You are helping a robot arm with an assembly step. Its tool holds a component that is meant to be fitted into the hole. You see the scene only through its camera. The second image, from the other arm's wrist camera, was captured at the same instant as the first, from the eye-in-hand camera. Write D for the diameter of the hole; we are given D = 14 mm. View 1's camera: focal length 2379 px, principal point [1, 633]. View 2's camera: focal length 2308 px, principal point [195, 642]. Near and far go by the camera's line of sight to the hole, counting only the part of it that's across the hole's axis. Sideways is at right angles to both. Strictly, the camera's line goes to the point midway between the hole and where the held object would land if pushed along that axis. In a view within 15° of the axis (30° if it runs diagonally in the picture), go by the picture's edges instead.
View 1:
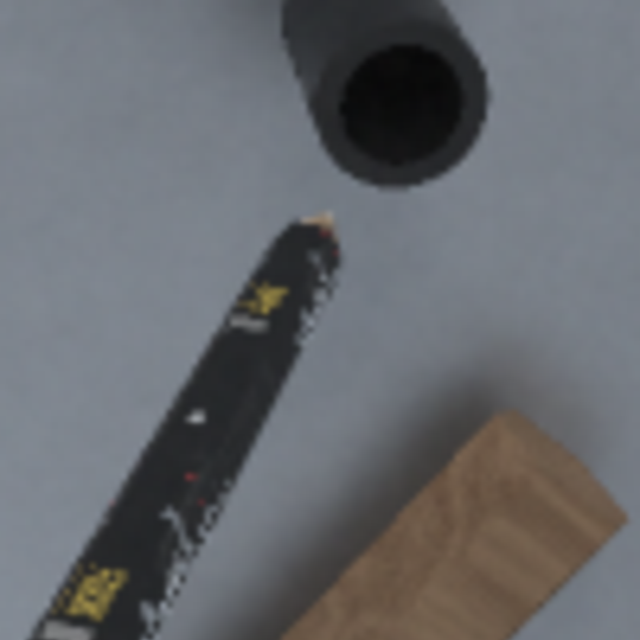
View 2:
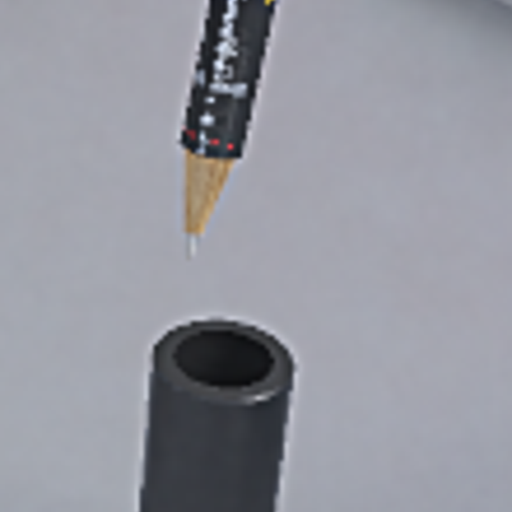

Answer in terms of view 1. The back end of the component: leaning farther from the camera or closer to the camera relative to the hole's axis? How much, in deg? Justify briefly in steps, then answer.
Leading end at [329, 215]
50 mm back along its center line: [244, 366]
If it were straight, that would be at [386, 379]
The difference has a component of 61.1 px closer to the camera
At about 9.71 px/mm, that's 61.1 / 9.71 = 6.3 mm
Its back end leans asin(6.3 / 50) = 7° that way, so its leading end points farther from the camera
Final answer: 7° closer
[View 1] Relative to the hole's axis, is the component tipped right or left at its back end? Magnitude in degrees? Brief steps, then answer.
Leading end at [329, 215]
50 mm back along its center line: [244, 366]
If it were straight, that would be at [386, 379]
The difference has a component of 125.2 px left
At about 10.62 px/mm, that's 125.2 / 10.62 = 11.8 mm
Its back end leans asin(11.8 / 50) = 14° that way, so its leading end points right
Final answer: 14° left
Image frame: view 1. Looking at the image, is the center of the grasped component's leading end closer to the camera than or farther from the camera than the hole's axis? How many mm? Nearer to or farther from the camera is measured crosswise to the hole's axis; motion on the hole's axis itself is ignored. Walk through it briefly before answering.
View 1: leading end at [329, 215], hole at [401, 105]
View 2: leading end at [187, 259], hole at [223, 358]
Let g be the gap along the axis, d the offset away from view 1's camera, and s the offset to the right in view 1
s ≈ -12.2 mm
In view 1 it looks 7.1 mm out along the axis: 0.3 g + 0.95 d + 0.07 s = 7.1
In view 2 it looks 13.2 mm out along the axis: 0.82 g - 0.03 d - 0.57 s = 13.2
Solving: g = 7.8 mm, d = 5.9 mm
Final answer: 5.9 mm farther
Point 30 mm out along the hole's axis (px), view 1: [441, 184]
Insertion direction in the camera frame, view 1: [0.01, -0.47, 0.88]
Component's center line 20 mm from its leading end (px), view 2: [217, 120]
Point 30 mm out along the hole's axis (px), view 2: [243, 167]
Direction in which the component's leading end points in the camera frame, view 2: [-0.21, 0.87, 0.46]
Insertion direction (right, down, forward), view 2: [-0.08, 0.74, 0.66]
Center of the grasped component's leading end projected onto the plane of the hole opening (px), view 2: [183, 306]
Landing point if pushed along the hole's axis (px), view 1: [322, 194]
